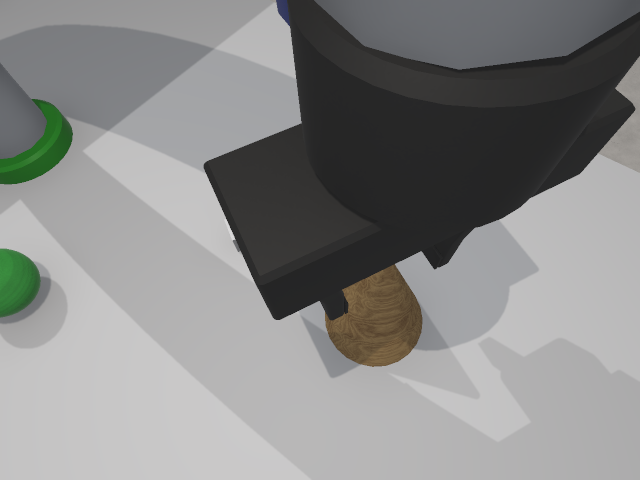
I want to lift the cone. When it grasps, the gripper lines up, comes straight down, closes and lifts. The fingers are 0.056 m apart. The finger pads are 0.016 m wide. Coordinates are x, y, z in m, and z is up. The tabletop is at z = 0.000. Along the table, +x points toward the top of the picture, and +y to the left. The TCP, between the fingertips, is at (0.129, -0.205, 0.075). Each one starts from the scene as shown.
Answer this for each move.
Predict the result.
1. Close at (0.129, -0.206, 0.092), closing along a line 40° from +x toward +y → It's held firmly, and lifts cleanly.
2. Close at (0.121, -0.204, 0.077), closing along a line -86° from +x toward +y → It's held firmly, and lifts cleanly.
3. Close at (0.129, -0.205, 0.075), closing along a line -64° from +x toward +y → It's held firmly, and lifts cleanly.
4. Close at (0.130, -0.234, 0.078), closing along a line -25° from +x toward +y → The fingers miss it, and close on air.
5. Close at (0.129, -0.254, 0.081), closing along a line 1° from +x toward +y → The fingers miss it, and close on air.
